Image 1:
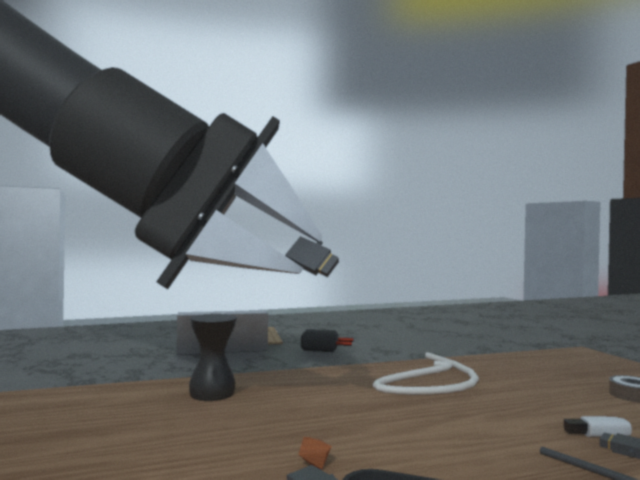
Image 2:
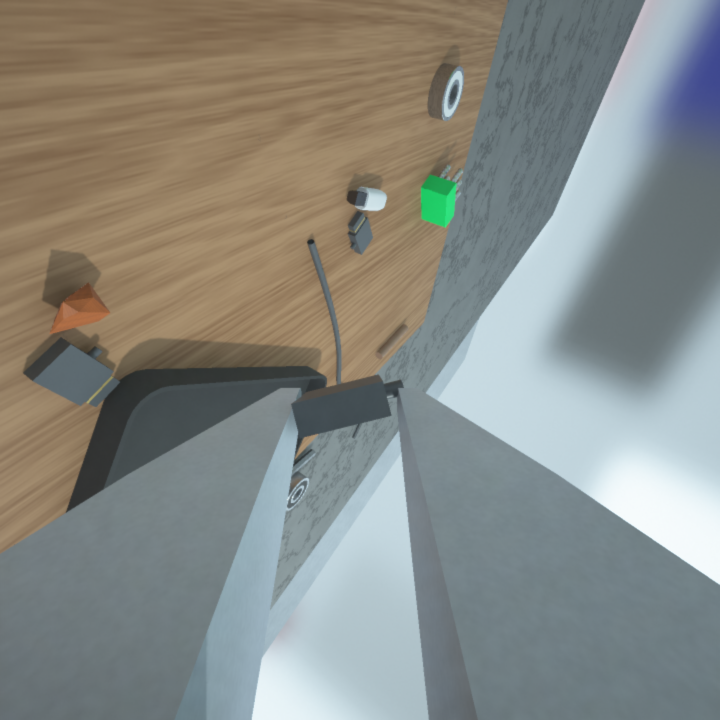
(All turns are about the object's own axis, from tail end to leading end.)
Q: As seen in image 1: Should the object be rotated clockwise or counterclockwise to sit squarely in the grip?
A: counterclockwise
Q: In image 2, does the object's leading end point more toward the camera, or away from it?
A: away
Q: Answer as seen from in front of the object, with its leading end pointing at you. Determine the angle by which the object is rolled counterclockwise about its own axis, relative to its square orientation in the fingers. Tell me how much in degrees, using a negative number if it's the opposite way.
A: -14
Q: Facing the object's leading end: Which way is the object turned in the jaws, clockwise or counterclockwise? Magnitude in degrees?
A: clockwise, 14 deg
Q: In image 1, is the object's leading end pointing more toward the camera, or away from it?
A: toward
